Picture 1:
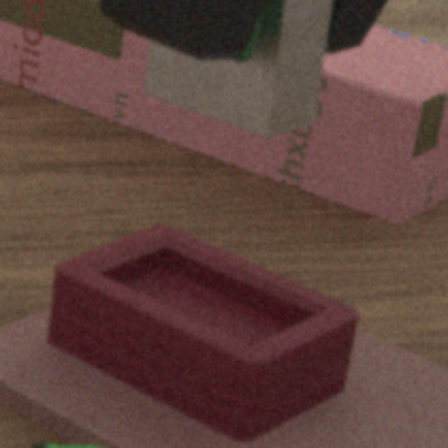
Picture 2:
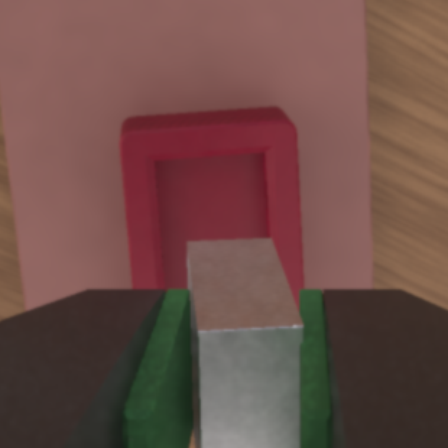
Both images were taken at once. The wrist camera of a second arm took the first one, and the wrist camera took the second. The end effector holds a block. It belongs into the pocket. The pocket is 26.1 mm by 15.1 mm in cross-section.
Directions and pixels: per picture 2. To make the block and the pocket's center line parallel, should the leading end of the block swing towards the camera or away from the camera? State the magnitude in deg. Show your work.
If it were straight, the block would be seen about 22° from end-on
It's seen about 24° from end-on
Its rear end leans 24 - 22 = 2° away from the camera, so its leading end points towards the camera
Answer: 2° away
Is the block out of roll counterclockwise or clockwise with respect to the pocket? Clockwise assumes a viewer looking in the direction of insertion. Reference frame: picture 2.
clockwise
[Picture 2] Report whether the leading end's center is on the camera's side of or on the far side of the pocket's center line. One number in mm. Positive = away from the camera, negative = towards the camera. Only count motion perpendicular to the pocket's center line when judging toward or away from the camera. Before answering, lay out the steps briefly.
Picture 2: leading end at (230, 323), pocket at (216, 250)
Picture 1: leading end at (228, 108), pocket at (205, 287)
Let g be the gap along the axis, d the offset away from picture 2's camera, and s the offset to the right in picture 2
s ≈ -0.4 mm
In picture 2 it looks 8.5 mm out along the axis: 0.31 g + 0.95 d = 8.5
In picture 1 it looks 23.0 mm out along the axis: 0.9 g + 0.19 d - 0.39 s = 23.0
Solving: g = 25.2 mm, d = 0.7 mm
Answer: 0.7
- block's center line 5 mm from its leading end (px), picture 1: (232, 71)
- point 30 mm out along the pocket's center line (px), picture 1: (238, 75)
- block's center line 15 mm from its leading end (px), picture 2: (242, 384)
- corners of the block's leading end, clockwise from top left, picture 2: (186, 241), (271, 237), (271, 401), (191, 406)
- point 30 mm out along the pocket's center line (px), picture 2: (235, 332)
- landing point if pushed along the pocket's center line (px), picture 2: (215, 256)
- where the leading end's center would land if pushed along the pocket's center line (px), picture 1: (201, 284)
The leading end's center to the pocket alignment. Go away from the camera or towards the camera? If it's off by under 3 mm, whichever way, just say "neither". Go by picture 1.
neither
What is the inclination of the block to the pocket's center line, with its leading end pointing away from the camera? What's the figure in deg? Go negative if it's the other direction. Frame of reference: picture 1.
-1
